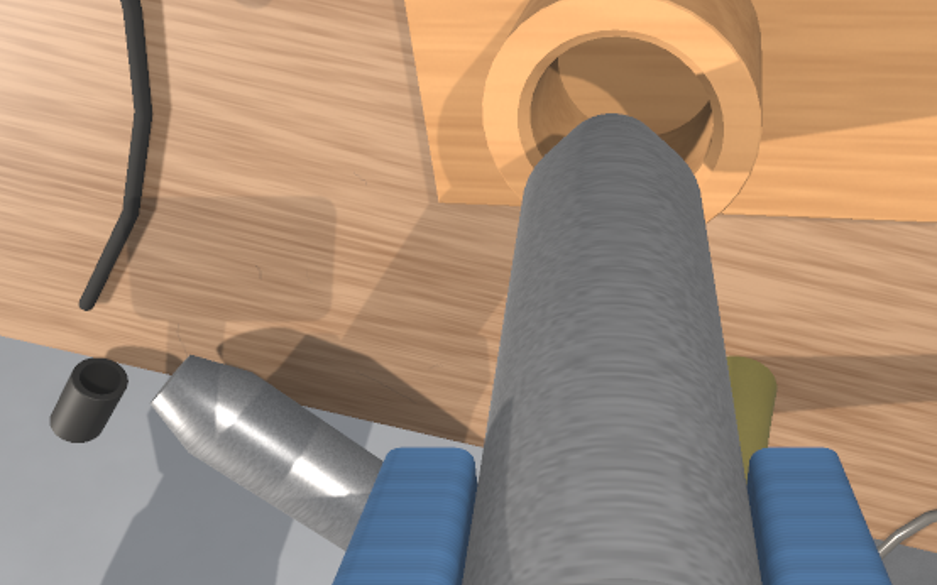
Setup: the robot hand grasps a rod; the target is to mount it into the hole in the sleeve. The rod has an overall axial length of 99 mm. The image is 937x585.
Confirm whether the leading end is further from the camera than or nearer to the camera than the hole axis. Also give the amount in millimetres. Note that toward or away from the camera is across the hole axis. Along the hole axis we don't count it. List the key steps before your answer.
Leading end at (612, 158), hole at (619, 129)
Gap along the axis ≈ 7.7 mm
Pushed straight in, it lands at (617, 139)
Its miss has a component of 9.5 px further from the camera
Scale that way ≈ 4.75 px/mm
Offset = 9.5 / 4.75 = 2.0 mm
So: 2.0 mm further
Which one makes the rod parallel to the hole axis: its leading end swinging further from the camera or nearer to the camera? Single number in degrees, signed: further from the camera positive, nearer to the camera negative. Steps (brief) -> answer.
Leading end at (612, 158)
50 mm back along its center line: (612, 336)
If it were straight, that would be at (563, 336)
The difference has a component of 11.1 px nearer to the camera
At about 5.58 px/mm, that's 11.1 / 5.58 = 2.0 mm
Its back end leans asin(2.0 / 50) = 2° that way, so its leading end points further from the camera
So: -2
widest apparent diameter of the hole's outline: 186 px
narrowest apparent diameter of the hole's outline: 165 px
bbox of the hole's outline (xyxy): [528, 41, 712, 208]
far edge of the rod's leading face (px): (600, 200)
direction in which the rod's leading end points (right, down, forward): [0.00, -0.57, 0.82]
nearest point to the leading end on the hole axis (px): (614, 149)
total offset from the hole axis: 2.0 mm
